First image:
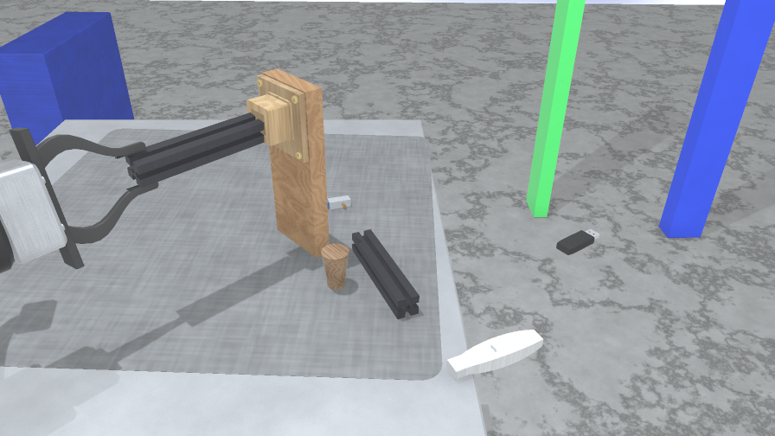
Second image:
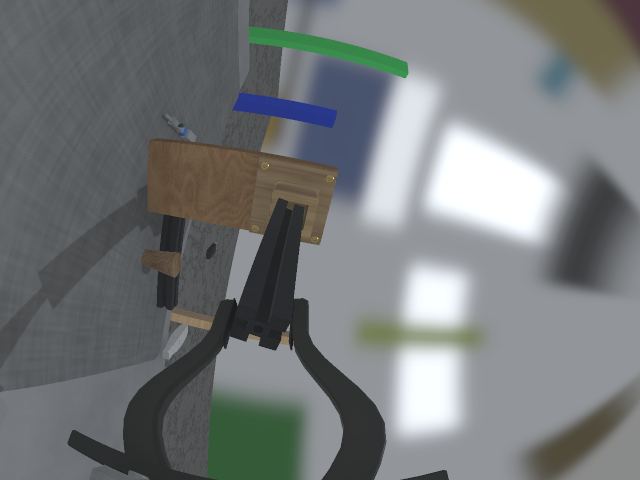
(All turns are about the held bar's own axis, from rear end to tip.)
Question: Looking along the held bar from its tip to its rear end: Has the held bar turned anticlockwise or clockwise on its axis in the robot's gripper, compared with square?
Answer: anticlockwise
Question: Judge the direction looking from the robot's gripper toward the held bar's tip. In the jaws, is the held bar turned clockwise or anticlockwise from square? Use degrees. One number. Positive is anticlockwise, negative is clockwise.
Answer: -25
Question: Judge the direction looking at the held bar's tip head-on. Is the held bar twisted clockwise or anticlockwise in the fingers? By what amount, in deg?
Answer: anticlockwise, 25 degrees
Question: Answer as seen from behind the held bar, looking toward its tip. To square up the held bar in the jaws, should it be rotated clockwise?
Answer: no
